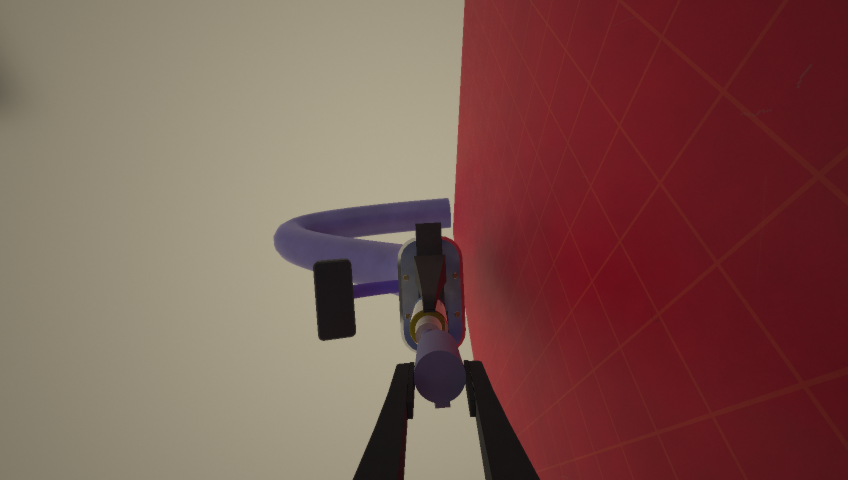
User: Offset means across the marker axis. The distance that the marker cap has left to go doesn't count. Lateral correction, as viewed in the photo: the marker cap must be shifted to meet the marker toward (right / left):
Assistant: Left
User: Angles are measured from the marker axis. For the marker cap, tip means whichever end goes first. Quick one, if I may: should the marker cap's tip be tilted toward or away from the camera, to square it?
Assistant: Toward
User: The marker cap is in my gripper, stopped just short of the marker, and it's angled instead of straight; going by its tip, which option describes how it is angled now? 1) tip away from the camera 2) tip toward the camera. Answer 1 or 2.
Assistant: 1
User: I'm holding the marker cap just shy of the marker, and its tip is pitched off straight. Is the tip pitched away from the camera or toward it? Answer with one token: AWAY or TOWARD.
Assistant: AWAY
